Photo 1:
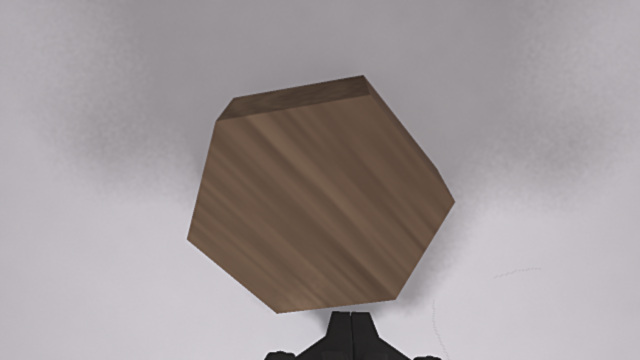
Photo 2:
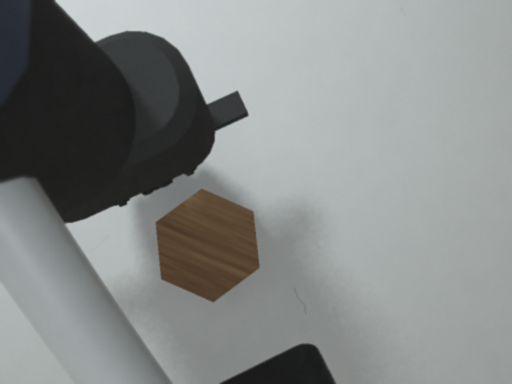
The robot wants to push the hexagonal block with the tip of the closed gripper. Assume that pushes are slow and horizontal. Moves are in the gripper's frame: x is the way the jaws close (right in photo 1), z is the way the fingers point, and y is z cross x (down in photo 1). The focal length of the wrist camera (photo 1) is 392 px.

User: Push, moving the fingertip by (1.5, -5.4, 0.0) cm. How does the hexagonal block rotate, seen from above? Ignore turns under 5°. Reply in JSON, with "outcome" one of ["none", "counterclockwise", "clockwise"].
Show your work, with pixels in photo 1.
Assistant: The push goes from (348, 337) to (415, 197).
In photo 1, it goes mostly up.
The center of mass is at (317, 202). Projected to the push's height, it's at (317, 193).
The push's line passes right of the center of mass.
Pushing up, right of the center of mass, turns it counterclockwise.
Answer: {"outcome": "counterclockwise"}
